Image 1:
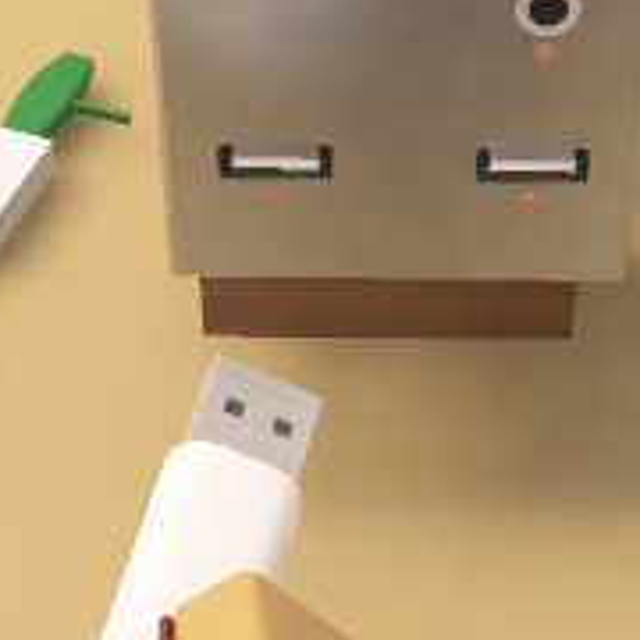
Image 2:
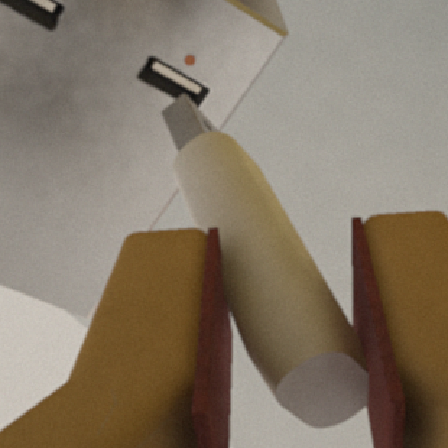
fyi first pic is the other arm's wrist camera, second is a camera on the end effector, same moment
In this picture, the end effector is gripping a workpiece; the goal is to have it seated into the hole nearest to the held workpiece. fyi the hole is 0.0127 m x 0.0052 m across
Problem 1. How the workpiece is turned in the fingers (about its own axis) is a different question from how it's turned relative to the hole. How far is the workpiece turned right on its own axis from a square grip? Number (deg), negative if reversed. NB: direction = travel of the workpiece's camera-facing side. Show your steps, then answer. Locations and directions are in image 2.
Across its tip, its midline runs from (184, 137) to (208, 118)
Square in the fingers, that would run from (181, 131) to (211, 124)
So it's rolled about 29° left
Answer: -29

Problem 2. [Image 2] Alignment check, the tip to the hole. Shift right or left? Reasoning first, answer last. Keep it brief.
Tip at (196, 128), hole at (174, 83)
Gap along the axis ≈ 28.0 mm
Pushed straight in, it lands at (192, 55)
Its miss has a component of 18.8 px right
Scale that way ≈ 5.55 px/mm
Offset = 18.8 / 5.55 = 3.4 mm
Answer: Left

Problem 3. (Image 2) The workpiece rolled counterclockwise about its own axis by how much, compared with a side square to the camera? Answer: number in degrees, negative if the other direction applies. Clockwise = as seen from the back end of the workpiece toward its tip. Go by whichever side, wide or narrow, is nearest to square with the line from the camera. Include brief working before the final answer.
Across its tip, its midline runs from (184, 137) to (208, 118)
Square to the camera, that would run from (182, 135) to (210, 121)
So it's rolled about 14° counterclockwise
Answer: 14

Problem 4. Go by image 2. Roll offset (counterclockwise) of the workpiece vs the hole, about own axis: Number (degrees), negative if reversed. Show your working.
Across its tip, its midline runs from (184, 137) to (208, 118)
Matched to the hole, that would run from (188, 140) to (204, 116)
So it's rolled about 21° clockwise
Answer: -21

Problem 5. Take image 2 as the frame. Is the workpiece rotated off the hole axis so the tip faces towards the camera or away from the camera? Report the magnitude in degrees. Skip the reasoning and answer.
Towards, 3°

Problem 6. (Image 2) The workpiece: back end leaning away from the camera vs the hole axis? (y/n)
Yes

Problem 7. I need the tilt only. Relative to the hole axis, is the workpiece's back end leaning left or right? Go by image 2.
Right

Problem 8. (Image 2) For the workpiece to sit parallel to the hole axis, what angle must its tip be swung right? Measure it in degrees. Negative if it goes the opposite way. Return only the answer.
13

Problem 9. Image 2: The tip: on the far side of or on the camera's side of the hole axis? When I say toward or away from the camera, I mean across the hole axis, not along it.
Camera's side

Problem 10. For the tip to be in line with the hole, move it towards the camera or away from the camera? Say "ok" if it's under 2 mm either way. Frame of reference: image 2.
Away
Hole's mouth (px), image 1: (274, 161)
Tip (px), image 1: (265, 385)
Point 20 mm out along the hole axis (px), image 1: (267, 287)
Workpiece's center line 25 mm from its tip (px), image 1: (198, 588)
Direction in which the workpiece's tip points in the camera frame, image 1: [0.20, -0.72, 0.67]
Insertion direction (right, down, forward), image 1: [-0.01, -0.68, 0.73]
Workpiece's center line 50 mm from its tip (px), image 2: (324, 385)
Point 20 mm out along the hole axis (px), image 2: (174, 135)
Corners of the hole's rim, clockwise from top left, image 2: (150, 54), (211, 89), (197, 111), (136, 77)
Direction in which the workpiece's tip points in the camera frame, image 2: [-0.33, -0.59, 0.74]
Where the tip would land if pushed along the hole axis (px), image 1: (275, 204)
